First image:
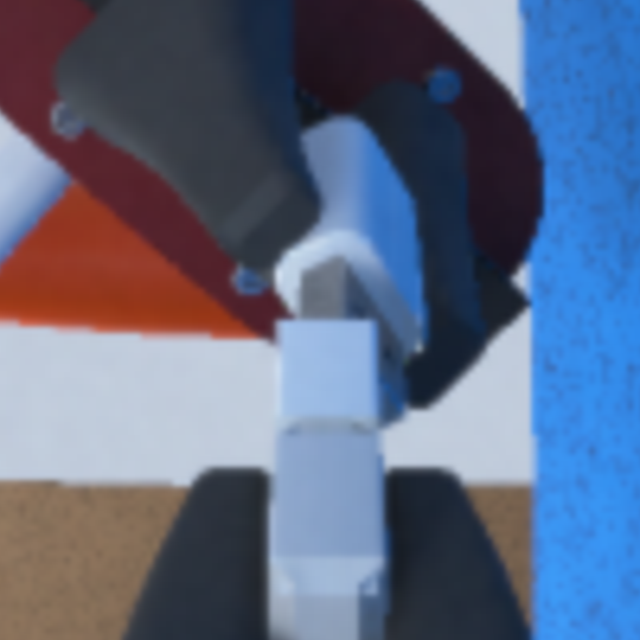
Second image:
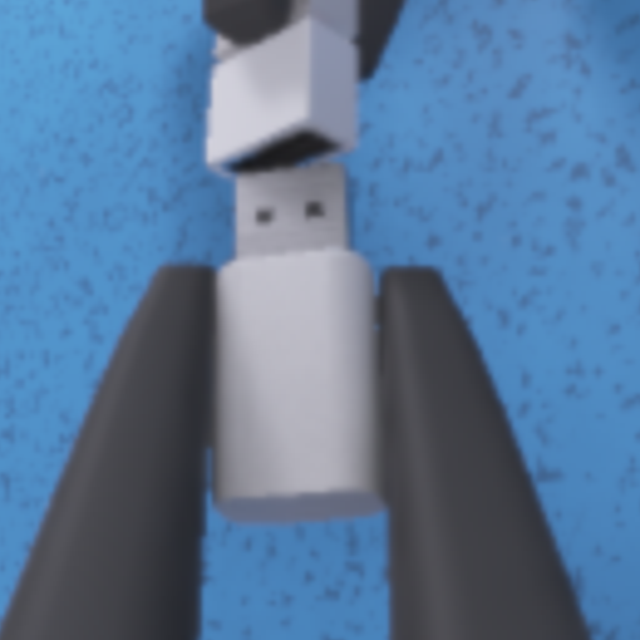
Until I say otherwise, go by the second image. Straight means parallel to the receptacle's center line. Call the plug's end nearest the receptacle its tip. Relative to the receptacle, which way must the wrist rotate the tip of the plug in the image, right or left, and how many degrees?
Right, 2.2 degrees

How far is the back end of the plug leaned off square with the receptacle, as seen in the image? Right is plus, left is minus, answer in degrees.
2.2°

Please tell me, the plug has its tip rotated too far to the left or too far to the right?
Too far to the left.

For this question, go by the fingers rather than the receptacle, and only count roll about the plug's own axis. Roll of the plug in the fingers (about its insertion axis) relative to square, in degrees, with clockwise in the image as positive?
-14.4°

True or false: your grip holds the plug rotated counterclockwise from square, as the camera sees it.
True

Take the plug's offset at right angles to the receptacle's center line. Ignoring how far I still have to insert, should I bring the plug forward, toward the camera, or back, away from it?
I should bring it forward.

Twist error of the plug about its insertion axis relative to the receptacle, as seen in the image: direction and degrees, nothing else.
clockwise 29.5°

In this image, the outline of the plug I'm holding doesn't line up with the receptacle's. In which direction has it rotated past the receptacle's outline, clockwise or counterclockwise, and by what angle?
Clockwise, 29.5°.

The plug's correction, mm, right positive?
-1.6 mm

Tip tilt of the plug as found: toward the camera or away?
As found, the tip is tilted 2.0° away from the camera.
